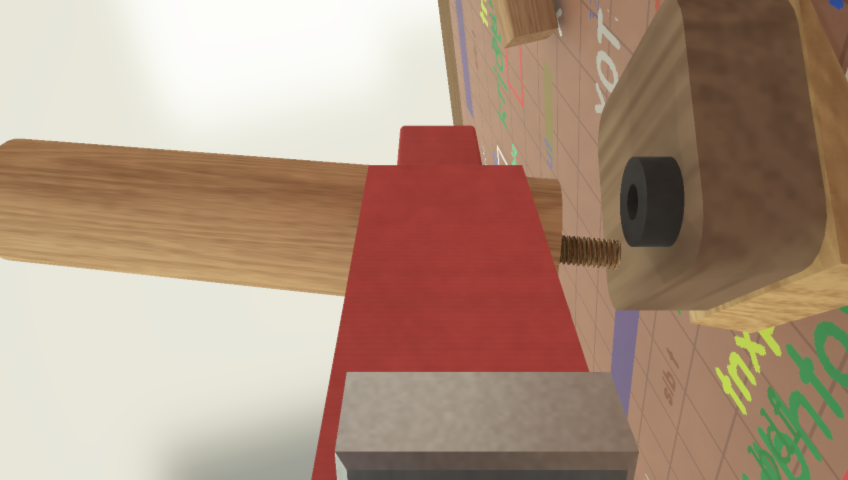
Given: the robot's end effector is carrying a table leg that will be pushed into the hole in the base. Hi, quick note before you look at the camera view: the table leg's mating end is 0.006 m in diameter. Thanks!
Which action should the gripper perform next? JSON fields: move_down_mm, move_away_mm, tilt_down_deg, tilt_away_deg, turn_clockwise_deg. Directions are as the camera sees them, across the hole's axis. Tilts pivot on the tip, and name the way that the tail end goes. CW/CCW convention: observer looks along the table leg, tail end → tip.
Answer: {"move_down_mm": -10.1, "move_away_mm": -5.7, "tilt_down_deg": 5, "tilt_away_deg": -2, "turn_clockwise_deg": 0}
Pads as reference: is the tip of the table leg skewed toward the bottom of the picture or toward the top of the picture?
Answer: down
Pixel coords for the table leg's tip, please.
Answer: (617, 254)
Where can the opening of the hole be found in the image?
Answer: (632, 201)
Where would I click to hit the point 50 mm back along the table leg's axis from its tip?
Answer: (363, 231)
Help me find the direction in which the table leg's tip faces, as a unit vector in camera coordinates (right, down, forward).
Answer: [1.00, 0.09, -0.03]
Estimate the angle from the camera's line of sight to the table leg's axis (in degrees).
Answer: 76.1°
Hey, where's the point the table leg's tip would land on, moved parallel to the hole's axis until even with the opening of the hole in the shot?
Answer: (623, 254)
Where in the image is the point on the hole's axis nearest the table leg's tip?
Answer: (626, 201)
